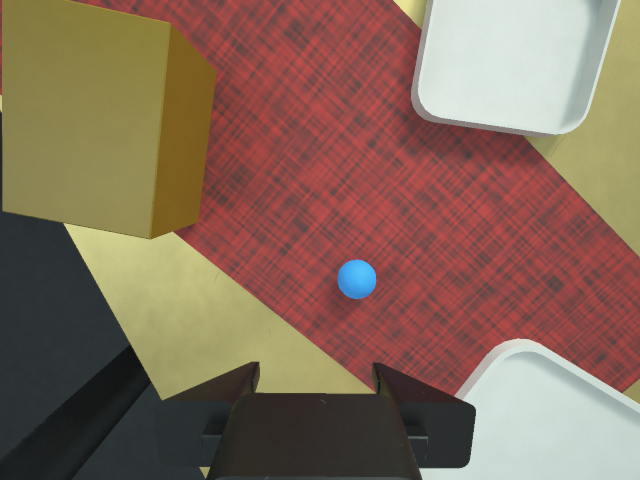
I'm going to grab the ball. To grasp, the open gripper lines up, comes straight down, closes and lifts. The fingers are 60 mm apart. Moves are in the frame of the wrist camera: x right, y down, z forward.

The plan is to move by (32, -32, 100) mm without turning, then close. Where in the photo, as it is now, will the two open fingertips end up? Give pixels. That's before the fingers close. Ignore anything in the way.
(319, 282) and (388, 283)

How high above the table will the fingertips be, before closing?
15 mm

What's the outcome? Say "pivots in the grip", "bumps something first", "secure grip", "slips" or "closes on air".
secure grip
